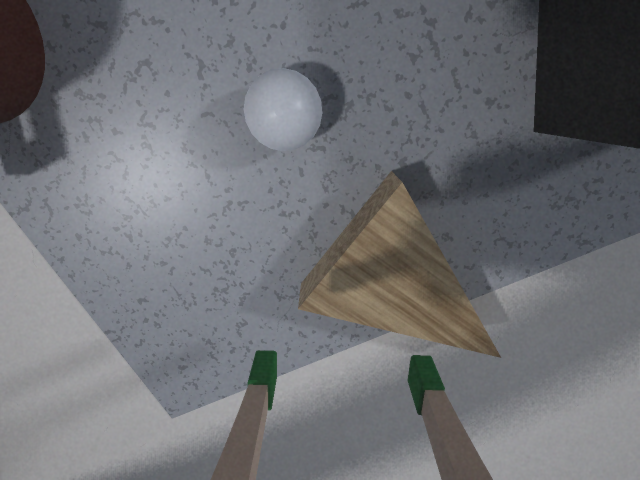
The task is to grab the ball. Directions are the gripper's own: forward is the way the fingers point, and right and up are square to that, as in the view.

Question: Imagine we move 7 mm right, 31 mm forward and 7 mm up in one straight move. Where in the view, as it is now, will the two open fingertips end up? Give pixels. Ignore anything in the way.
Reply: (301, 303) and (411, 306)

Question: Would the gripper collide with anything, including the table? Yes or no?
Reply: No
